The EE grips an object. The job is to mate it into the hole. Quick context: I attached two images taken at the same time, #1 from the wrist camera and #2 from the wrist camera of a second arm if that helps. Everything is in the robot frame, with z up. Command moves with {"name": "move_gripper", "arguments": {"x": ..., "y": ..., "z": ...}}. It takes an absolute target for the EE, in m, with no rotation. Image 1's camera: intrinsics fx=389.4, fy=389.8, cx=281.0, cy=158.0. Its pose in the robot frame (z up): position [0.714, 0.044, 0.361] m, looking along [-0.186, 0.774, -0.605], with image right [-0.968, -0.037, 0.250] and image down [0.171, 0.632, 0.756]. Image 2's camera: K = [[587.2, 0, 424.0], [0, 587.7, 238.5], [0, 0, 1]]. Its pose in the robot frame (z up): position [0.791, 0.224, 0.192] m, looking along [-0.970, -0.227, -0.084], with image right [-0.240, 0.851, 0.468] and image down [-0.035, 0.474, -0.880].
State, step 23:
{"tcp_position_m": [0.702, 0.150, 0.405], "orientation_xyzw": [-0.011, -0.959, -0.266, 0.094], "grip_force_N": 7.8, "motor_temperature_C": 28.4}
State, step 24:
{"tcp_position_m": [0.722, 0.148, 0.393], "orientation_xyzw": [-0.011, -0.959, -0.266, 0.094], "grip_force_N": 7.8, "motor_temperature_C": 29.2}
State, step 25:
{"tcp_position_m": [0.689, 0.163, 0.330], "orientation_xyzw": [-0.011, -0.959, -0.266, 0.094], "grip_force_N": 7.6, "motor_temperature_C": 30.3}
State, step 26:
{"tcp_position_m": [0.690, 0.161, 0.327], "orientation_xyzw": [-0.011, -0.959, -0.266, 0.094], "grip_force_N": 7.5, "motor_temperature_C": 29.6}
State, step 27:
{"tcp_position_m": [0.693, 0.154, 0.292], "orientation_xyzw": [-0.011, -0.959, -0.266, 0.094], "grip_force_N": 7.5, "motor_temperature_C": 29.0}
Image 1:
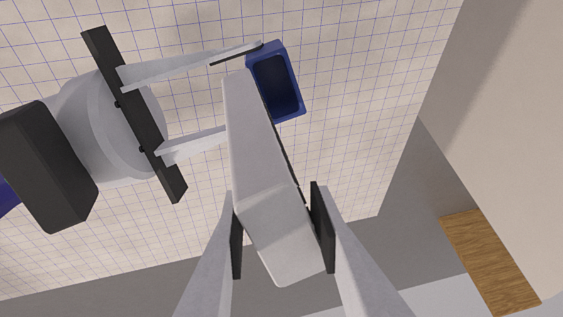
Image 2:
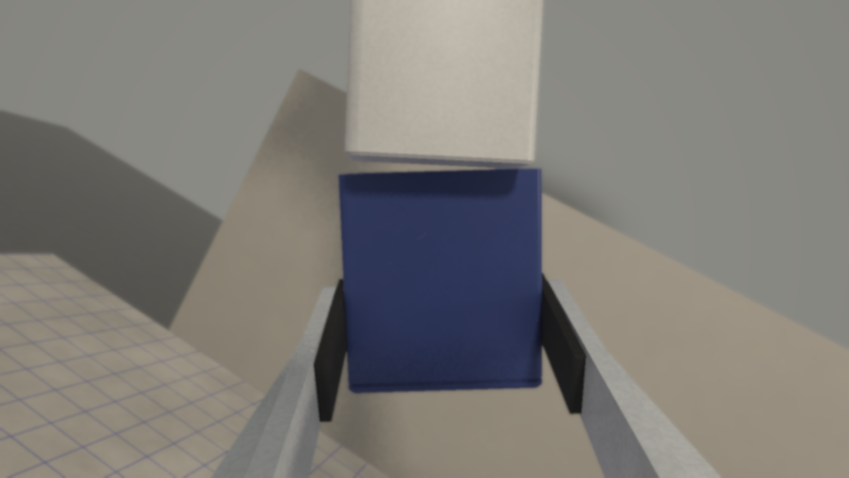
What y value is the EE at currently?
0.154
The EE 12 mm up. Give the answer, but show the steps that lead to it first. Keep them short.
Now at [0.693, 0.154, 0.292]
Move by [0.000, 0.000, 0.012]
x: 0.693 + 0.000 = 0.693
y: 0.154 + 0.000 = 0.154
z: 0.292 + 0.012 = 0.304
Answer: {"name": "move_gripper", "arguments": {"x": 0.693, "y": 0.154, "z": 0.304}}
